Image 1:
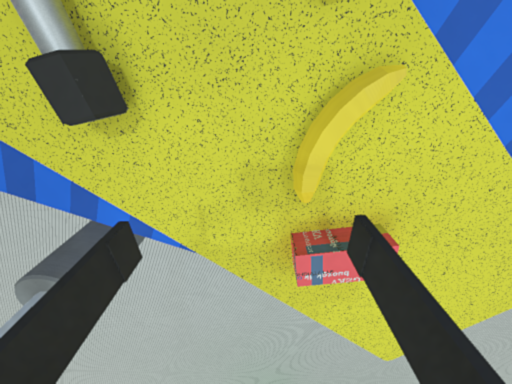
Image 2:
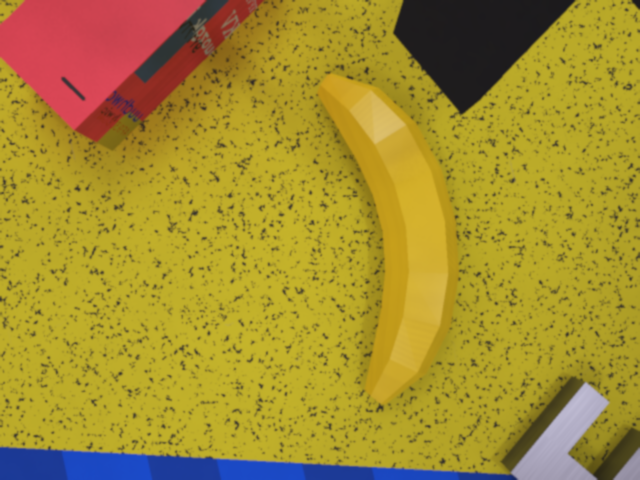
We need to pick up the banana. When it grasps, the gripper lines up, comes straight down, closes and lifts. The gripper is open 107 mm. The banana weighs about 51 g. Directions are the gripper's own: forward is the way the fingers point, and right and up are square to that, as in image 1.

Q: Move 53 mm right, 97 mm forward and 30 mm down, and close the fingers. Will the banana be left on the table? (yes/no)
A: no

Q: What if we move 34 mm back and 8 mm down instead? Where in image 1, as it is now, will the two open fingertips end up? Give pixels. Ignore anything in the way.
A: (95, 316) and (383, 311)

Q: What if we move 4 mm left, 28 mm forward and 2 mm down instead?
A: (154, 213) and (325, 208)
